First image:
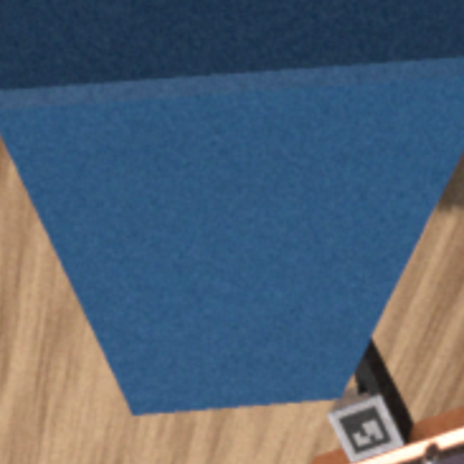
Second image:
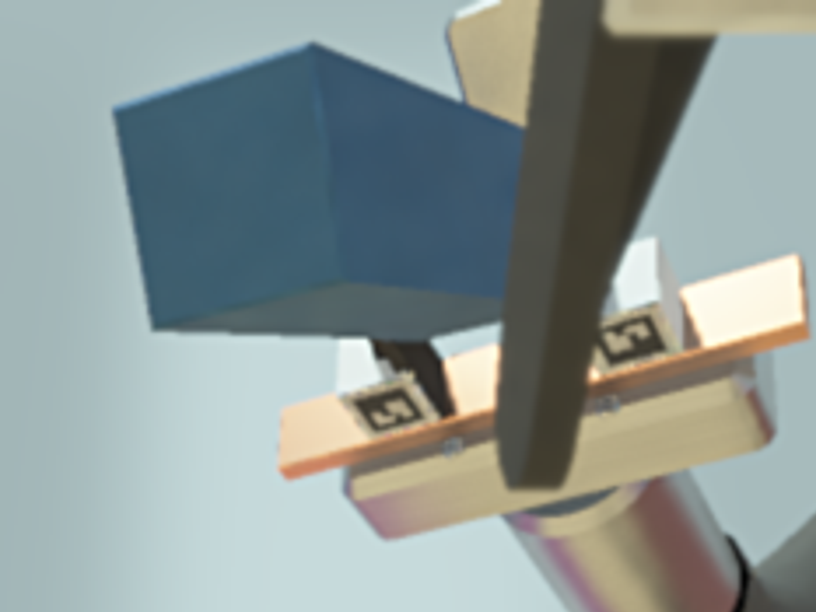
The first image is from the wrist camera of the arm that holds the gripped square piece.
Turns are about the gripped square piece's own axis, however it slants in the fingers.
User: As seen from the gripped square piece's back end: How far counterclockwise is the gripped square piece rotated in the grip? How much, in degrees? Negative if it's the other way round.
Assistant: 4
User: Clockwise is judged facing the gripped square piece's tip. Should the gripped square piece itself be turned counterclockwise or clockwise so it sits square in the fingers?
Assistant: Counterclockwise
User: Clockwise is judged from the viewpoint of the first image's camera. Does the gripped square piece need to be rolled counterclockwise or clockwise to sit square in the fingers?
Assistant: Clockwise
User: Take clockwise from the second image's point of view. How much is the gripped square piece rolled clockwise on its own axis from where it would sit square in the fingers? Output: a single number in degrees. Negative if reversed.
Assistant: 4
